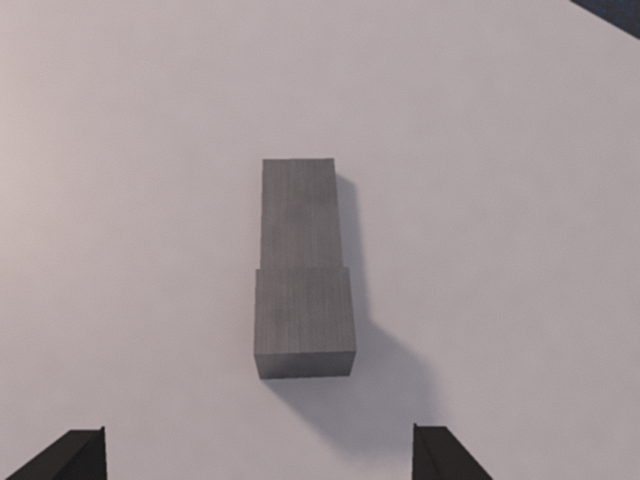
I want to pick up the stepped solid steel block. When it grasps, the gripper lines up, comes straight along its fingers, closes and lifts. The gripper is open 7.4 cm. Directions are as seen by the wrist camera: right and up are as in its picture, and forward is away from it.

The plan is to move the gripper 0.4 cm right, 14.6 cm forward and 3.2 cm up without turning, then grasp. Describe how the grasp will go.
It's held firmly, and lifts cleanly.
